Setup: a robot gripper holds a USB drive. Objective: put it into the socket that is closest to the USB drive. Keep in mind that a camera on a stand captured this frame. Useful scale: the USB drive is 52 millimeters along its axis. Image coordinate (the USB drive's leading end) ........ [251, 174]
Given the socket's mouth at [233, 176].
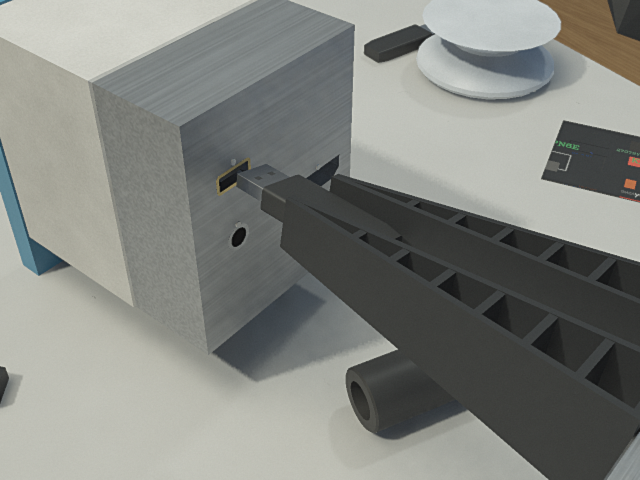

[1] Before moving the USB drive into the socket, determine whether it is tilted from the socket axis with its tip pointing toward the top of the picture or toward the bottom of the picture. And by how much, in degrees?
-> Up, 2°
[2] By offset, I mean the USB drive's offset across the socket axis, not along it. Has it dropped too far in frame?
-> No
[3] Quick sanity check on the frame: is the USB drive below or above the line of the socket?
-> Above
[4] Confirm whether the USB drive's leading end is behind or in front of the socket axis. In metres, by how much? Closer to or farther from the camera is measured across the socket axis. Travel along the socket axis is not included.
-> Behind, 0.0023 m
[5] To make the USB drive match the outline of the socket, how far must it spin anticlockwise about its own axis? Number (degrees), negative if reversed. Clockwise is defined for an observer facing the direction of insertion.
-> 12
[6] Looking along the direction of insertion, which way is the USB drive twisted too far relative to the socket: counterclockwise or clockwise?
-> clockwise
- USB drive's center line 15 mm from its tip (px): [286, 195]
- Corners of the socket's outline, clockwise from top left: [218, 179], [247, 160], [248, 173], [219, 193]
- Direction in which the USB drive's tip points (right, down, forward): [-0.73, -0.44, 0.53]
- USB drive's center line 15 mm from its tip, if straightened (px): [289, 194]
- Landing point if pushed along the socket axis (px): [242, 170]
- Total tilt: 4°
